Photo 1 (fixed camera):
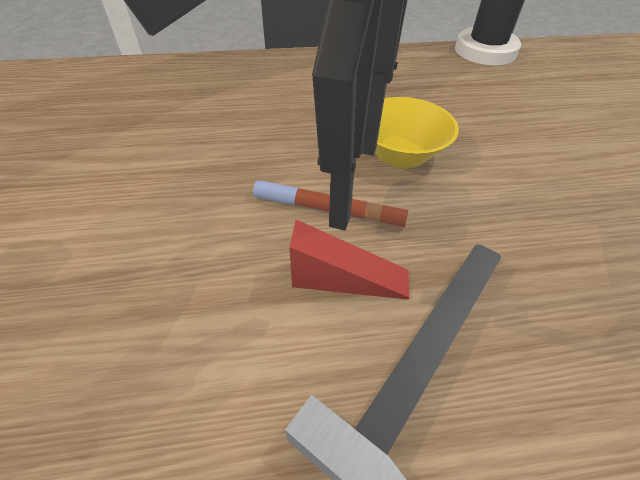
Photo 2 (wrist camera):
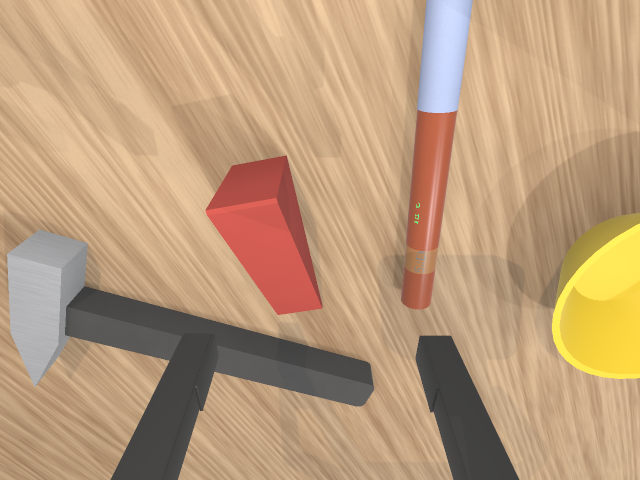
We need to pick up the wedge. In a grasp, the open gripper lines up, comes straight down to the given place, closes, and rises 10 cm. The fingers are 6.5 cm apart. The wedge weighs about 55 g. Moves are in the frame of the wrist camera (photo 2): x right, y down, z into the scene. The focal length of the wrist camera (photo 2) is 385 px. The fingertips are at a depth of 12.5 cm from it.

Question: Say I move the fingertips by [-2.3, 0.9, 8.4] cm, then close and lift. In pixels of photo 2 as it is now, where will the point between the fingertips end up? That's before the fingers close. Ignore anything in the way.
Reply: [276, 320]

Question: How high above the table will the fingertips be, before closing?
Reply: 1.4 cm

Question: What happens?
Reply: The fingers miss it, and close on air.

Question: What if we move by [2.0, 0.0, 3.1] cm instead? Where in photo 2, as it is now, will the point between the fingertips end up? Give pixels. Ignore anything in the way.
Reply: [367, 325]

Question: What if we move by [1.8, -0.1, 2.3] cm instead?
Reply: [365, 326]
